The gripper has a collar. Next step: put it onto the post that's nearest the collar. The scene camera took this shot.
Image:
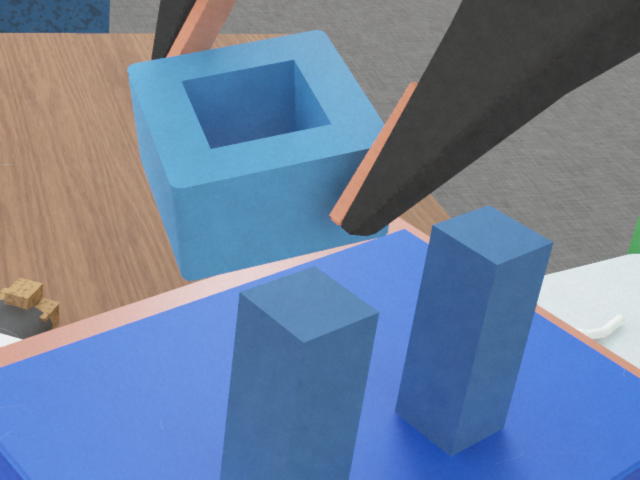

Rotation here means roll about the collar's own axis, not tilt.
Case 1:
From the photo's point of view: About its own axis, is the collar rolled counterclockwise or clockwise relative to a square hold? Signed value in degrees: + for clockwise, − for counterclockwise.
23.1
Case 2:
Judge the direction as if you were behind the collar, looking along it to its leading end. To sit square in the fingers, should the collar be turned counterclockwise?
Yes
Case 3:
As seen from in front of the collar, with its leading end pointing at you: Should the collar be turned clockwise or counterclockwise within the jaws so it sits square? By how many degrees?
23.1° clockwise
